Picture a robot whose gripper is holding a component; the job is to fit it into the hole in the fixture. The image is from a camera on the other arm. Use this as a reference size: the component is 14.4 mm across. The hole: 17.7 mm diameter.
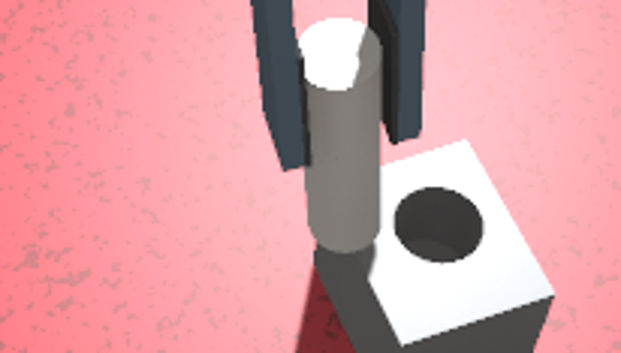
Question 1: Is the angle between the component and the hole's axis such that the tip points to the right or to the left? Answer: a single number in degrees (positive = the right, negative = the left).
5

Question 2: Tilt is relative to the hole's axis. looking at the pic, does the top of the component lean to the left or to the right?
left

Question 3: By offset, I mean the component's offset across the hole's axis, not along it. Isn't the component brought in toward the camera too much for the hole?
Yes

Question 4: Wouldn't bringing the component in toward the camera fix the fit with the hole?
No

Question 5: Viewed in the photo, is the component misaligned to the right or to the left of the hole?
Left

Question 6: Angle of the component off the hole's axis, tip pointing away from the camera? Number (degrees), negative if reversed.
3

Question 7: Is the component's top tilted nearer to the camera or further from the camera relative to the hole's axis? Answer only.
Nearer

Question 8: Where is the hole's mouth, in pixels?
[438, 224]

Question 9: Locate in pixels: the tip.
[344, 220]

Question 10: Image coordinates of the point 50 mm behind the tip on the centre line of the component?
[338, 72]

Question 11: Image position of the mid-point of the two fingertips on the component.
[341, 126]

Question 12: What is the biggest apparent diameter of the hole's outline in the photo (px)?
92 px

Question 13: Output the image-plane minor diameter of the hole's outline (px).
75 px

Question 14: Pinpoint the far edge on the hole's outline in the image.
[444, 187]

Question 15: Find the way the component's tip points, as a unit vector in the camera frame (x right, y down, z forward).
[0.16, 0.53, 0.83]

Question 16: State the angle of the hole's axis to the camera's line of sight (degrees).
32 degrees
